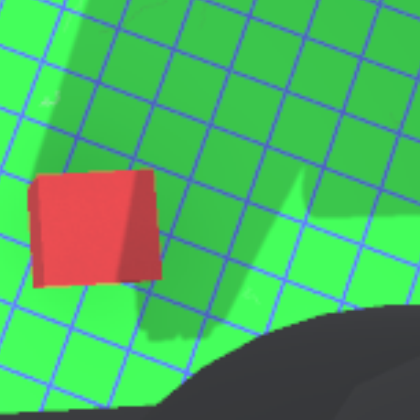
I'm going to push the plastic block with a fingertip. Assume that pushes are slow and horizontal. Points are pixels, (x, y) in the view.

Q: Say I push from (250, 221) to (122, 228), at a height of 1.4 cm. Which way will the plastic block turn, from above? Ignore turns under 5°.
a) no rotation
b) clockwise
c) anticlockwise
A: a
